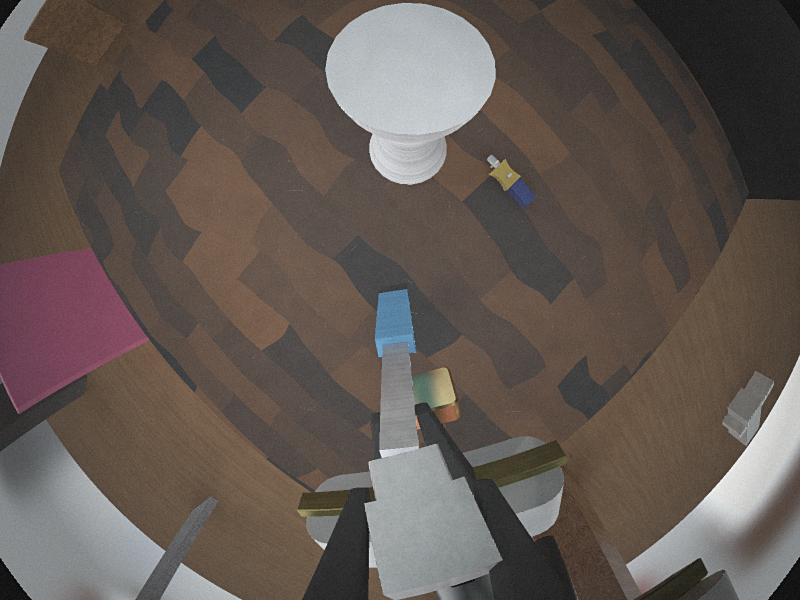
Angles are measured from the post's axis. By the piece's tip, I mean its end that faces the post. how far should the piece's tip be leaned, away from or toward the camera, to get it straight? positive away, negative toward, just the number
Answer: +2°
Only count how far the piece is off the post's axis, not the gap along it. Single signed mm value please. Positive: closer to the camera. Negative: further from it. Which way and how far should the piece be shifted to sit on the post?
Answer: -2
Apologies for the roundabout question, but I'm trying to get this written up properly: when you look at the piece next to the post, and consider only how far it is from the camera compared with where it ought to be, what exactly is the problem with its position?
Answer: It's too close to the camera
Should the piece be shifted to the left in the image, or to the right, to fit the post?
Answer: It should be shifted to the left.
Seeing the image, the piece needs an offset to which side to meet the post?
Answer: The left
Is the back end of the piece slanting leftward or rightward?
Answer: It slants rightward.
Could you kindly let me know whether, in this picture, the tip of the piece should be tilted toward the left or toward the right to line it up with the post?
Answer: The tip should be tilted toward the right.
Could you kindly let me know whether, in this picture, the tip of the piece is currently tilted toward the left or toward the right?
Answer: The tip is tilted toward the left.
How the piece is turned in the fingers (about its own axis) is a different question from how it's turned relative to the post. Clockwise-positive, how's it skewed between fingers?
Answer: -7°
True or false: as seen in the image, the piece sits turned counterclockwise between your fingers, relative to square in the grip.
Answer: True
